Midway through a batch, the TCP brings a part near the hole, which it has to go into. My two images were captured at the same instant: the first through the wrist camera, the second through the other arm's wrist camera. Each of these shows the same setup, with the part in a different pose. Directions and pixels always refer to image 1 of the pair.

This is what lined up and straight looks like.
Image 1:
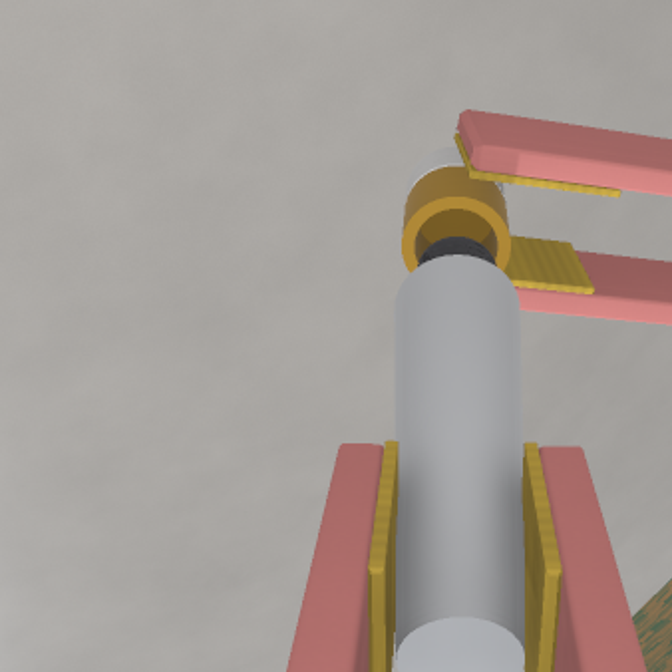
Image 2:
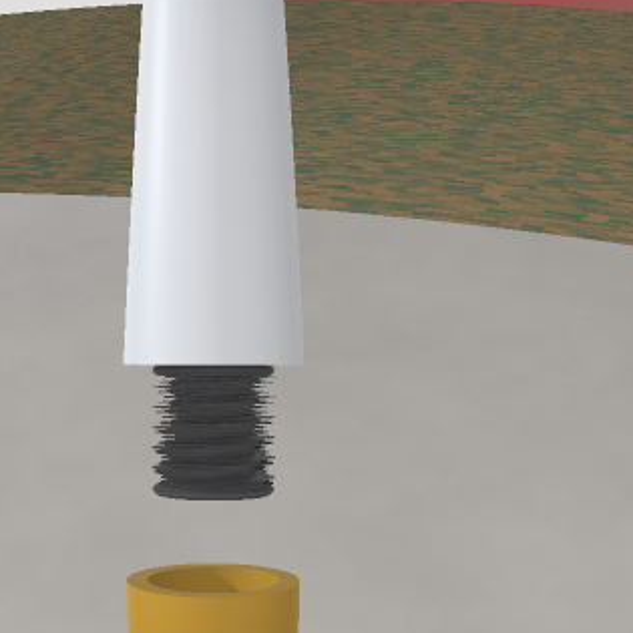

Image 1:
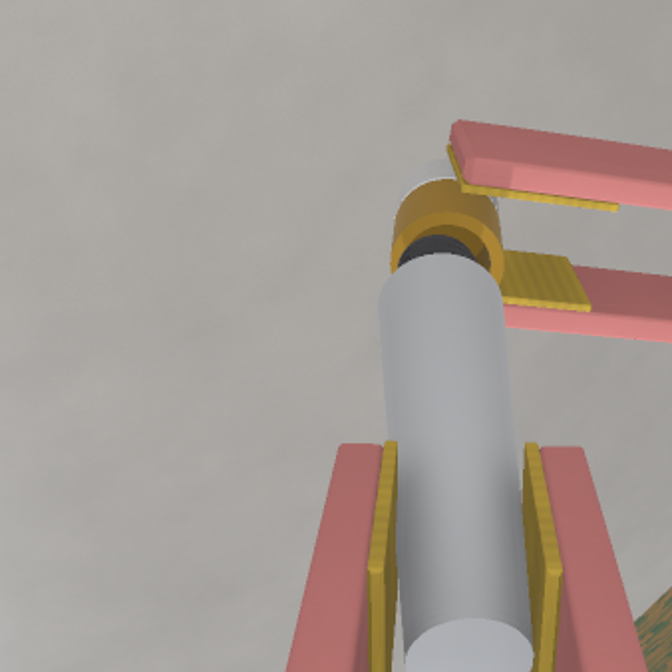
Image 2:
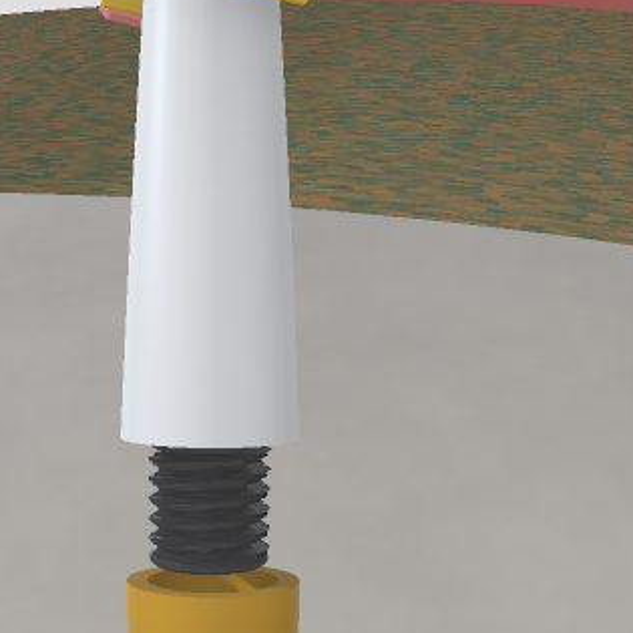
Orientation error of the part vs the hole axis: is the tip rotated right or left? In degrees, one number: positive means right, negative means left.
-3
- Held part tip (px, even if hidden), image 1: x=436, y=269
